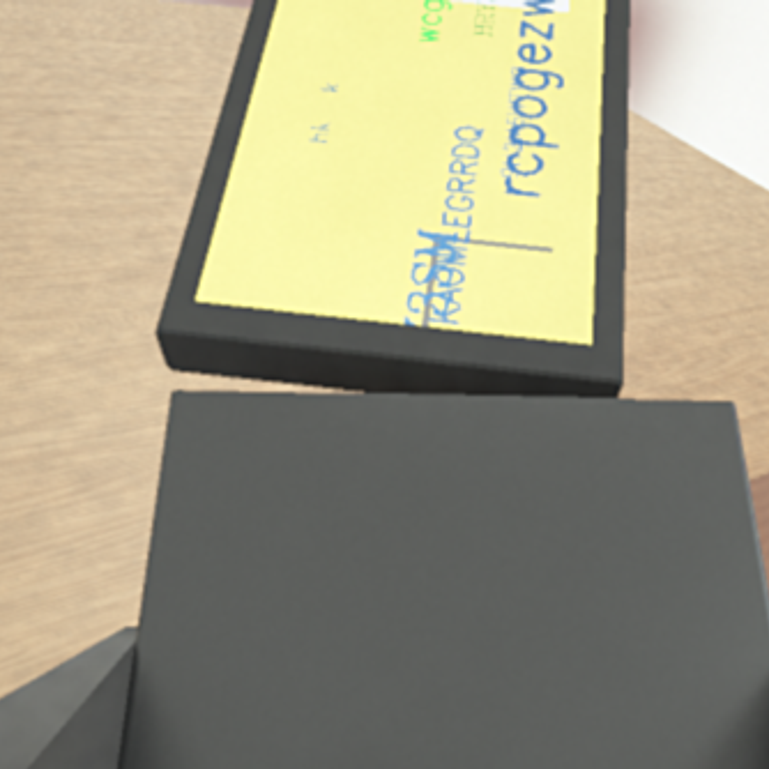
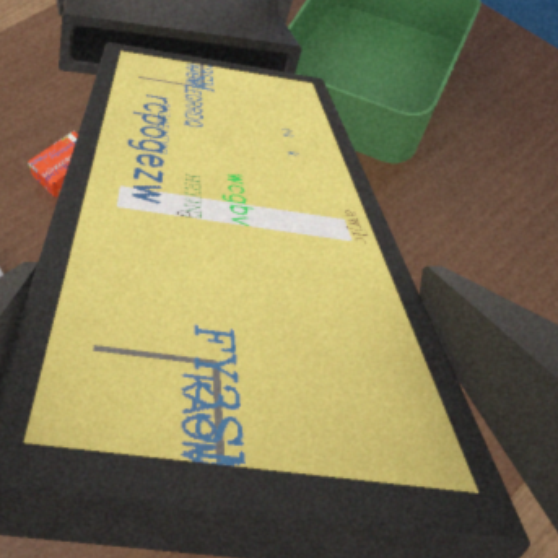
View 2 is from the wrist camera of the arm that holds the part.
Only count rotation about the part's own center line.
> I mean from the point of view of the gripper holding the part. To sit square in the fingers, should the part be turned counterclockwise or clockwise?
Counterclockwise
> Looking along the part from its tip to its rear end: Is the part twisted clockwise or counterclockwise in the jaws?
Counterclockwise
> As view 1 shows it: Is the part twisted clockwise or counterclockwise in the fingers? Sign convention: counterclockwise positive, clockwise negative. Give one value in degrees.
9.3
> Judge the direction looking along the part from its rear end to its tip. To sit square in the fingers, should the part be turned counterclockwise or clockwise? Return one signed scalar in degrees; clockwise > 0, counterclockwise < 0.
-9.3
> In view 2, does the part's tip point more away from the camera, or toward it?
Away
